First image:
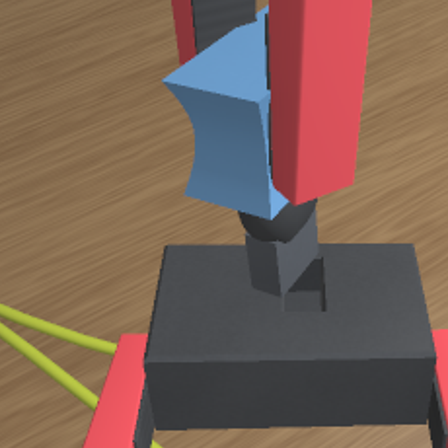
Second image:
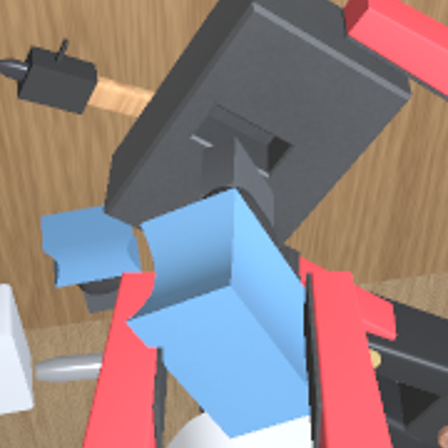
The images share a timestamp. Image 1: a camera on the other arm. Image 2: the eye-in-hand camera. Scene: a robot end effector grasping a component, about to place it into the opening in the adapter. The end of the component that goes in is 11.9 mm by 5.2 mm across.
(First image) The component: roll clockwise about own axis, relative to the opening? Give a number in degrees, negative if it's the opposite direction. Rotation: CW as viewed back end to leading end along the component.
30

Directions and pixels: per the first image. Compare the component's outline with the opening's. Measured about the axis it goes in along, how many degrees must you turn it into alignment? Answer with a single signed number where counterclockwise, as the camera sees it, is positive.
+30 degrees

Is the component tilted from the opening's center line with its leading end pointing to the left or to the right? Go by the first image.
right

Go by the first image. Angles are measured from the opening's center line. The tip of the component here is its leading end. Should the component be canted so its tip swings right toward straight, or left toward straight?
Left

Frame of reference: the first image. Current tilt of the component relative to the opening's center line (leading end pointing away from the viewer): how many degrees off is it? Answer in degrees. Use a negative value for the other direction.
0

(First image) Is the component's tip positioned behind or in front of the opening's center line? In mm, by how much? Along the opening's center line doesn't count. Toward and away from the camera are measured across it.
1.0 mm in front

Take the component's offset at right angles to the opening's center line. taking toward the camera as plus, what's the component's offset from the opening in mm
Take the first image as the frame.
+1.0 mm

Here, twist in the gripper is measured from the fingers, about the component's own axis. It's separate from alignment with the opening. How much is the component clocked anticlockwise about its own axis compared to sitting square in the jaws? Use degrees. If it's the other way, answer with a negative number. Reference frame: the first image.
28

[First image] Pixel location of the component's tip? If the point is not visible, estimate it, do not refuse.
[286, 271]

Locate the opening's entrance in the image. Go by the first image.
[302, 282]

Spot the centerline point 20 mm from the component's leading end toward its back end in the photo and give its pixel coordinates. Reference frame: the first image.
[275, 162]

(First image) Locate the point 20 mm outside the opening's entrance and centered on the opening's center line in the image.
[303, 176]

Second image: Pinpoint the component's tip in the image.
[239, 170]

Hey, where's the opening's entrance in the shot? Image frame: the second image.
[242, 141]

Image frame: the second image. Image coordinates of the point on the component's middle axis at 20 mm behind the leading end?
[234, 267]

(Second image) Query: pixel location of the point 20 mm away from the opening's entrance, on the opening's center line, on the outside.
[243, 229]

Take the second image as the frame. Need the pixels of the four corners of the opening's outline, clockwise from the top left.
[216, 106], [291, 146], [268, 175], [193, 136]

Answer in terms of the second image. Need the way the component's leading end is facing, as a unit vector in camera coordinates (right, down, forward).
[-0.01, -0.67, 0.74]

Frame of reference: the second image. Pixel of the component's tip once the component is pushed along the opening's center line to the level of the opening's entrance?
[239, 157]

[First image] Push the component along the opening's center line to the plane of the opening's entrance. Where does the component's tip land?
[286, 286]

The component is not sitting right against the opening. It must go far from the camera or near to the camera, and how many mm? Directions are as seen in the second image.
Near to the camera, by 2.8 mm.

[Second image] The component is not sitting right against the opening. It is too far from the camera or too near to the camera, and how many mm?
Too far from the camera, by 2.8 mm.

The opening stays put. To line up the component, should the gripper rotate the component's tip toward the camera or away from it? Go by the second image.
Rotate the tip 3° away from the camera.
